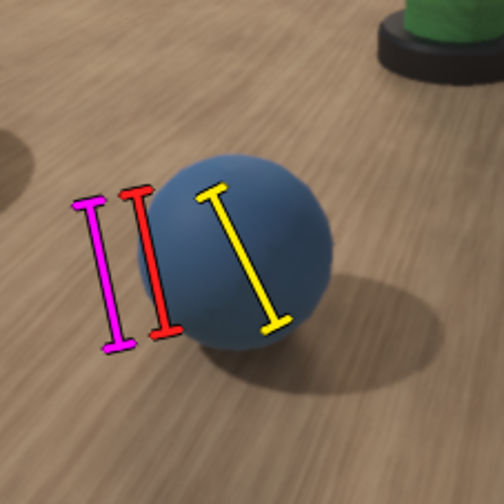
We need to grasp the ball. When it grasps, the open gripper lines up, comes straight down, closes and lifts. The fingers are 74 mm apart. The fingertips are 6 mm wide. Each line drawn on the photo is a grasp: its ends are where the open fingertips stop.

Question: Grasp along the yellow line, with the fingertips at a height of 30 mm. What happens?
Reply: It's held firmly, and lifts cleanly.
